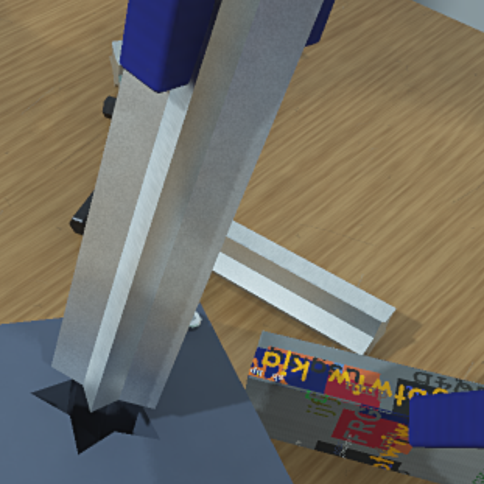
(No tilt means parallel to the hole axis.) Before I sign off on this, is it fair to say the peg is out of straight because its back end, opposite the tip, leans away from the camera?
Yes

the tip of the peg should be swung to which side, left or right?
right

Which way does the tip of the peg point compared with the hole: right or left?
Left

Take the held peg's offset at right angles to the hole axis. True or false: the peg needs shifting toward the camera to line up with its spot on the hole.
True

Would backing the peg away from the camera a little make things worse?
Yes
